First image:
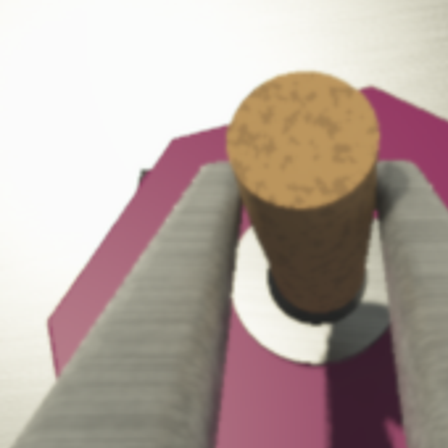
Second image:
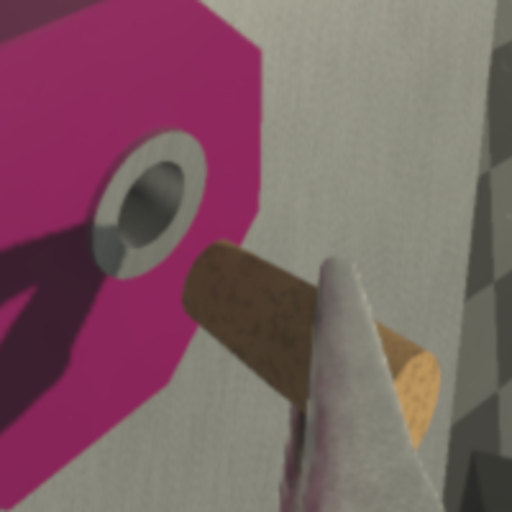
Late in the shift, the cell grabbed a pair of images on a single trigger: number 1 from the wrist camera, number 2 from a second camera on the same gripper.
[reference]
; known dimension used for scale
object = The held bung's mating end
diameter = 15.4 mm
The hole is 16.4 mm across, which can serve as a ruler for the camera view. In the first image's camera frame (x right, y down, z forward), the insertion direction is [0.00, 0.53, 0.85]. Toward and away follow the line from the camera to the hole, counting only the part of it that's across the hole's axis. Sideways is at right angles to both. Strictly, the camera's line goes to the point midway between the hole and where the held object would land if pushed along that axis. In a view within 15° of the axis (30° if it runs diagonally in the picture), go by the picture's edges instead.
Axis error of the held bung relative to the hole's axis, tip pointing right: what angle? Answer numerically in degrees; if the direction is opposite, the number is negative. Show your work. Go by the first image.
Tip at (319, 267)
30 mm back along its center line: (308, 178)
If it were straight, that would be at (318, 177)
The difference has a component of 10.3 px left
At about 8.67 px/mm, that's 10.3 / 8.67 = 1.2 mm
Its tail end leans asin(1.2 / 30) = 2° that way, so its tip points right
Answer: 2
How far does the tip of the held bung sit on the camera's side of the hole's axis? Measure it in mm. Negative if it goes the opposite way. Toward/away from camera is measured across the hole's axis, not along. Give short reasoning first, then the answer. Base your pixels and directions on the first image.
The first image: tip at (319, 267), hole at (316, 275)
The second image: tip at (210, 278), hole at (152, 204)
Let g be the gap along the axis, d the offset away from the first image's camera, and s the offset to the right in the first image
s ≈ 0.4 mm
In the first image it looks 1.2 mm out along the axis: 0.33 g + 0.94 d = 1.2
In the second image it looks 14.8 mm out along the axis: 0.79 g + 0.51 d + 0.34 s = 14.8
Solving: g = 22.9 mm, d = -6.8 mm
Answer: 6.8
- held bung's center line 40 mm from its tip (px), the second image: (401, 408)
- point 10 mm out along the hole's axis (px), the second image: (187, 229)
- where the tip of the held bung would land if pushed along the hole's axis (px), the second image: (123, 215)
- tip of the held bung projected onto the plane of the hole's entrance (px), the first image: (320, 317)
